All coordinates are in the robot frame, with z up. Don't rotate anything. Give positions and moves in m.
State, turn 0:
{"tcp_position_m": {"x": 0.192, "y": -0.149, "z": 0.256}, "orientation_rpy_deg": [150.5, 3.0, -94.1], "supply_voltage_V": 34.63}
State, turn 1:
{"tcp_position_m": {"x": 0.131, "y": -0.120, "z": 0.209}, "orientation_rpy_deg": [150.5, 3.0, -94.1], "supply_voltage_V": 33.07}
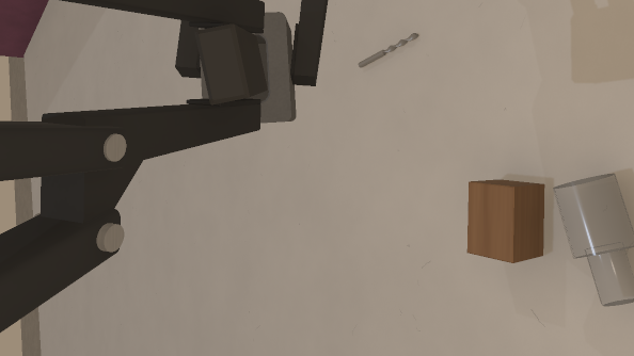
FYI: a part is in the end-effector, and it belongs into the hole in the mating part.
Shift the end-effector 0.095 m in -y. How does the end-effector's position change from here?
{"x": 0.000, "y": -0.095, "z": 0.000}
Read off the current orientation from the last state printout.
[150.5, 3.0, -94.1]
